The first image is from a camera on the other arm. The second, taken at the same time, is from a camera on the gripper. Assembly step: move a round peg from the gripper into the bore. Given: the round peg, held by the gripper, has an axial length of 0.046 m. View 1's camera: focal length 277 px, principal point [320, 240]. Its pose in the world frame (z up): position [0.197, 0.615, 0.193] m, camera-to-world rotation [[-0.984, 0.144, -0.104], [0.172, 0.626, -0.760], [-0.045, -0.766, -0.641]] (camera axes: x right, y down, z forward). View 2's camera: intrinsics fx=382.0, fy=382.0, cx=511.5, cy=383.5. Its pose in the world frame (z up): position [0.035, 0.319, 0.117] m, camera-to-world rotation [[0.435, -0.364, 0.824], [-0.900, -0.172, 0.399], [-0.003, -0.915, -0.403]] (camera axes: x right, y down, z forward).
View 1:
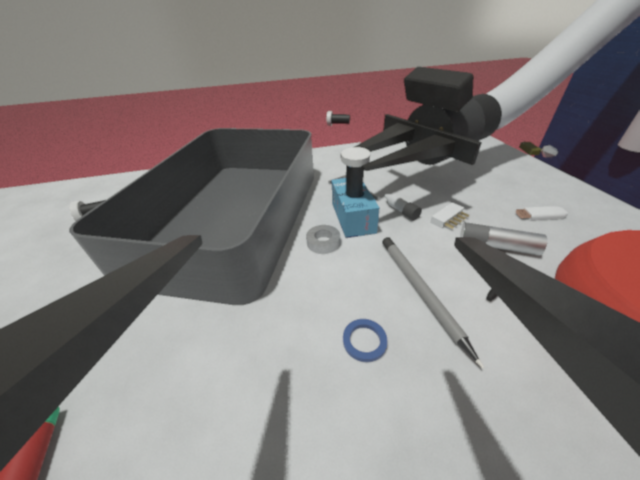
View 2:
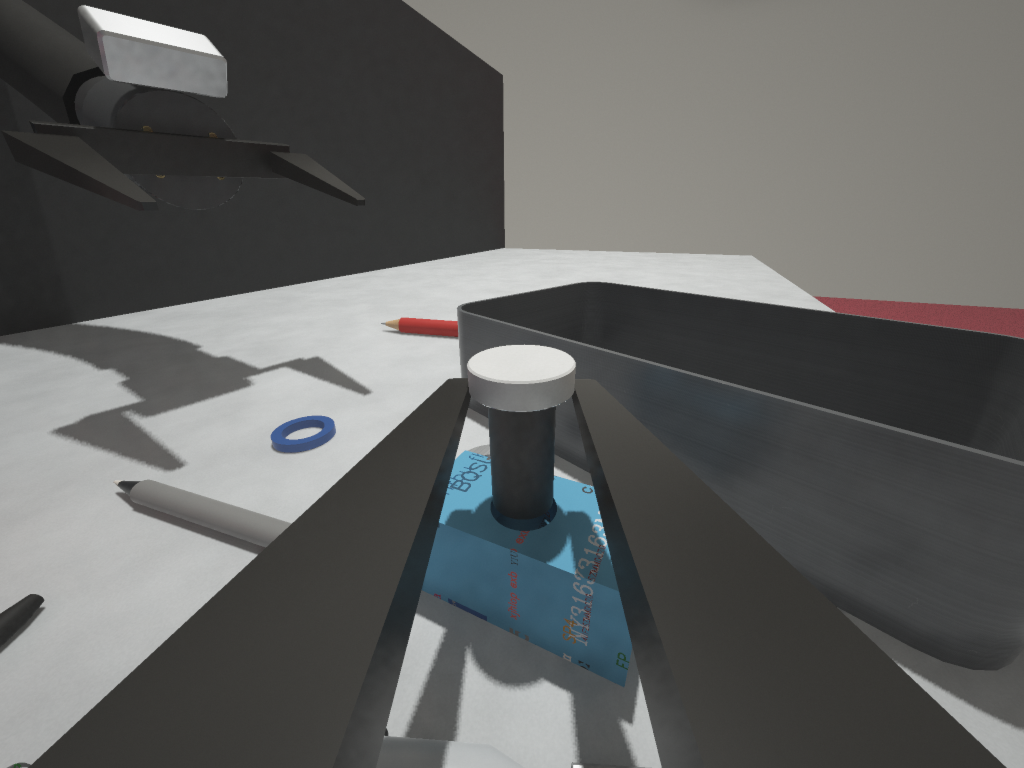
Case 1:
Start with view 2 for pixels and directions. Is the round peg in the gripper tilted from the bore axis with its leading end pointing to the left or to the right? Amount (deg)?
right, 1°
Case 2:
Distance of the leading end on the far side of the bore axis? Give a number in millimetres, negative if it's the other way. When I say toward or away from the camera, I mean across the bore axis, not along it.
1.9
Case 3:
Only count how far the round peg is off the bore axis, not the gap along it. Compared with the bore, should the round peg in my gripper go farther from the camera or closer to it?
It should go closer to the camera.
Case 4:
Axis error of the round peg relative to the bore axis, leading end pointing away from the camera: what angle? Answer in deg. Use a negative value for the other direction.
0
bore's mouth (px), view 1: [354, 193]
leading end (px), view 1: [353, 192]
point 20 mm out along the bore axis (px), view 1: [355, 177]
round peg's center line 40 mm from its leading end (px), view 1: [355, 158]
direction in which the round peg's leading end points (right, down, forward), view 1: [0.04, 0.76, 0.65]
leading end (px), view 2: [522, 497]
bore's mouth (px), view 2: [523, 505]
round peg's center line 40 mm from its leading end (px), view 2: [521, 380]
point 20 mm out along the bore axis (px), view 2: [524, 451]
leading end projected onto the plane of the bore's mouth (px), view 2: [522, 501]
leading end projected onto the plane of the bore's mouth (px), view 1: [353, 194]
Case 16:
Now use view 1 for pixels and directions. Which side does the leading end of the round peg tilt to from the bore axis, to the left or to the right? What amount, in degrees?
left, 1°
